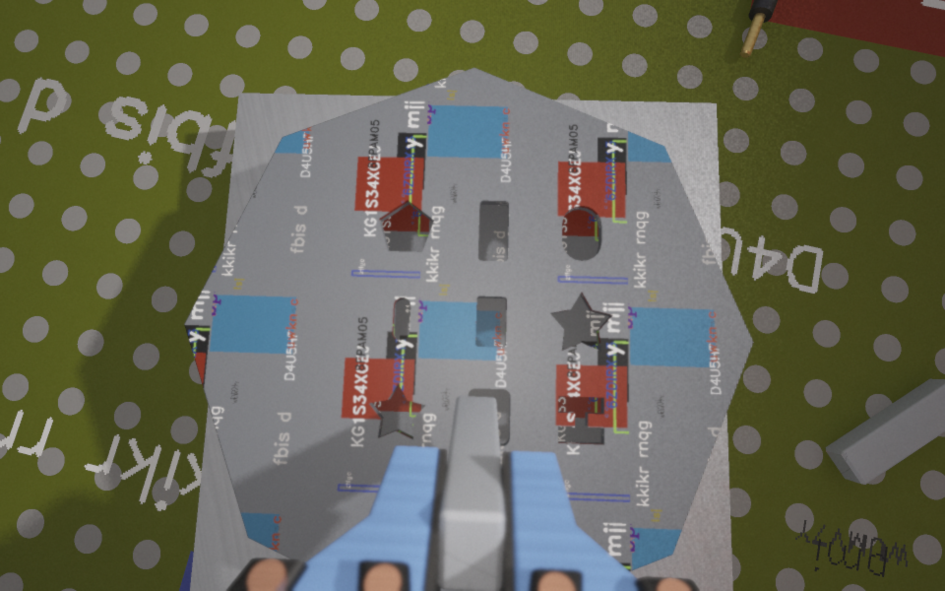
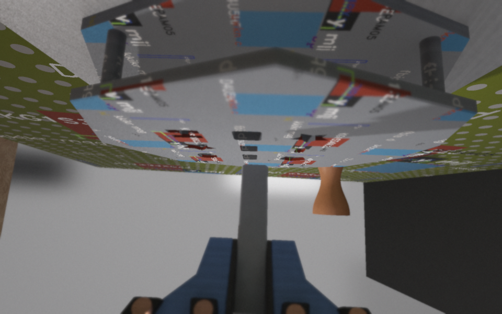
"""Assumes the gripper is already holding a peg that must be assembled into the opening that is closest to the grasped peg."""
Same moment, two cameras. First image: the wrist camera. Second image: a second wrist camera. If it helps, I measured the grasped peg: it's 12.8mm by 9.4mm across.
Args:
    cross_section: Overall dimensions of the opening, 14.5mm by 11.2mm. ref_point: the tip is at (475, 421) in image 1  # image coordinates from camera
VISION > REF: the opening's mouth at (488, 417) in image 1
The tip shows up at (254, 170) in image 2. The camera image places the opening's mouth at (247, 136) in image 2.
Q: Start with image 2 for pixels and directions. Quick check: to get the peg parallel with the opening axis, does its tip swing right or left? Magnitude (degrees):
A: 0°
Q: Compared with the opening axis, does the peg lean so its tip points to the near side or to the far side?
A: far side
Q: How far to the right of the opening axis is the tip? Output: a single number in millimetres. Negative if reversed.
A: 3.4
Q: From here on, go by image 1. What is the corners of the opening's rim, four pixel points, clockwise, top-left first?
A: (468, 388), (510, 389), (509, 446), (466, 444)
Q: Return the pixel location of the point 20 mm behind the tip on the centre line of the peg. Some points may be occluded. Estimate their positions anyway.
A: (474, 462)
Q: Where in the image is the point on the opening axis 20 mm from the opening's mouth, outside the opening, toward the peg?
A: (490, 426)
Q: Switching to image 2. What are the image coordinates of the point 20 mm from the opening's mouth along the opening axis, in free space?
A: (245, 188)
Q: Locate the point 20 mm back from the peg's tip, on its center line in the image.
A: (252, 224)
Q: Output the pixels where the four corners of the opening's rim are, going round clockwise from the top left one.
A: (231, 130), (262, 131), (261, 140), (234, 139)
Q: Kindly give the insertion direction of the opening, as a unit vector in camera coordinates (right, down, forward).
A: [0.04, -0.99, 0.17]
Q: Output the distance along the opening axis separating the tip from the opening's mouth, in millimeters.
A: 13.2
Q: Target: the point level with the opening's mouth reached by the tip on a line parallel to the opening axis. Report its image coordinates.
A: (256, 136)
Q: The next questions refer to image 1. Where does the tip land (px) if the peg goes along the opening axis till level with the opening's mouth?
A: (475, 415)
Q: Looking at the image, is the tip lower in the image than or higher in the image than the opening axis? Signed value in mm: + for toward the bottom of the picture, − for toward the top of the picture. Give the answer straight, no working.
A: -0.5
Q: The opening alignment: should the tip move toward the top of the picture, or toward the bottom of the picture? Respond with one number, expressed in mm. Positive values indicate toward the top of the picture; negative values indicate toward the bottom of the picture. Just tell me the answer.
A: -0.5
